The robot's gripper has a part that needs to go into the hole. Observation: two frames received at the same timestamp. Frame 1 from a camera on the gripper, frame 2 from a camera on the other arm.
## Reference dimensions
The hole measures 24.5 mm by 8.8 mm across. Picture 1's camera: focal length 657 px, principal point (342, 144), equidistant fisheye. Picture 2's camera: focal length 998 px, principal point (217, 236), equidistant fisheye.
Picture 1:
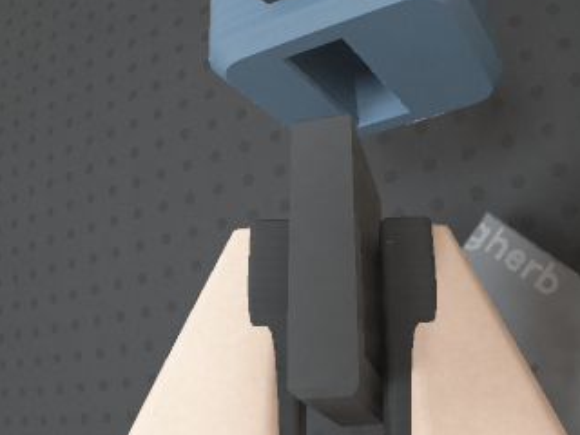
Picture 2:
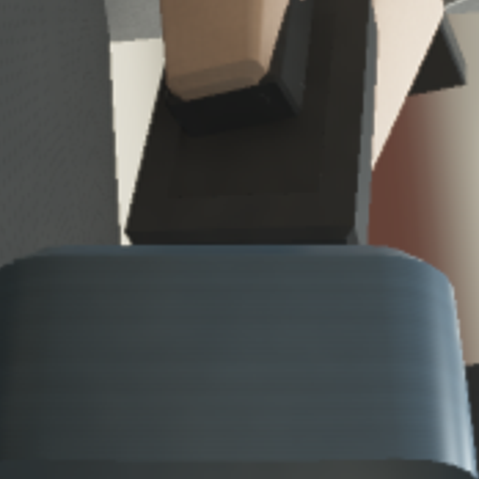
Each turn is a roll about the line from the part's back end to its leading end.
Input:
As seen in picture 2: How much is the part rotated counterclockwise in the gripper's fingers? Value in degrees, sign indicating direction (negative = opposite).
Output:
-12
